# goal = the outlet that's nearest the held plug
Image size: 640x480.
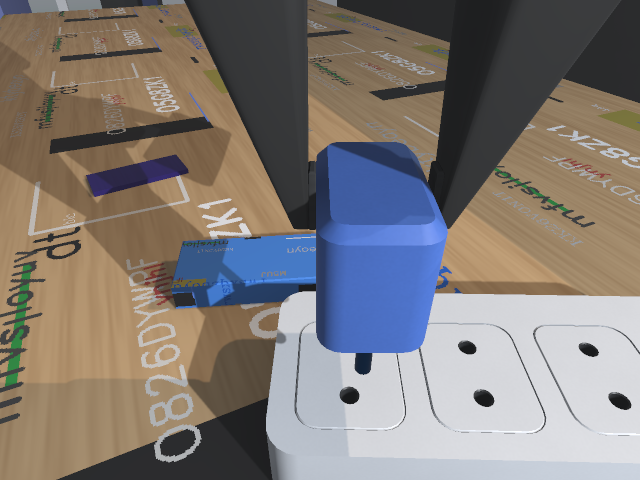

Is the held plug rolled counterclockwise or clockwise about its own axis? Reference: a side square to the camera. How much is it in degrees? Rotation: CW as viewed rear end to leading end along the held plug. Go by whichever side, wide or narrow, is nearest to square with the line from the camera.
counterclockwise, 8°
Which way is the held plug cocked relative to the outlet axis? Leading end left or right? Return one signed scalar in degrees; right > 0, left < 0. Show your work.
Leading end at [359, 340]
50 mm back along its center line: [373, 186]
If it were straight, that would be at [373, 186]
The difference has a component of 0.0 px left
At about 4.67 px/mm, that's 0.0 / 4.67 = 0.0 mm
Its rear end leans asin(0.0 / 50) = 0° that way
Answer: 0
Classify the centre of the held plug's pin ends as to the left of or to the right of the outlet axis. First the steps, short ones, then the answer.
Leading end at [359, 340], outlet at [348, 368]
Gap along the axis ≈ 18.9 mm
Pushed straight in, it lands at [356, 381]
Its miss has a component of 8.8 px right
Scale that way ≈ 3.2 px/mm
Offset = 8.8 / 3.2 = 2.8 mm
Answer: right
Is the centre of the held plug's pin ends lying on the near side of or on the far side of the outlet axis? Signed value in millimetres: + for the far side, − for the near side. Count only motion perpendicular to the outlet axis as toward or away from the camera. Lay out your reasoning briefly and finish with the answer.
Leading end at [359, 340], outlet at [348, 368]
Gap along the axis ≈ 18.9 mm
Pushed straight in, it lands at [356, 381]
Its miss has a component of 11.8 px to the near side
Scale that way ≈ 2.69 px/mm
Offset = 11.8 / 2.69 = 4.4 mm
Answer: -4.4
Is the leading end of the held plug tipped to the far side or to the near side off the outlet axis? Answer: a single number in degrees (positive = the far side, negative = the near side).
0
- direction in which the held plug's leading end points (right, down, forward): [0.00, 0.81, 0.59]
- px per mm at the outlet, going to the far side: 2.6
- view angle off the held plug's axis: 41°
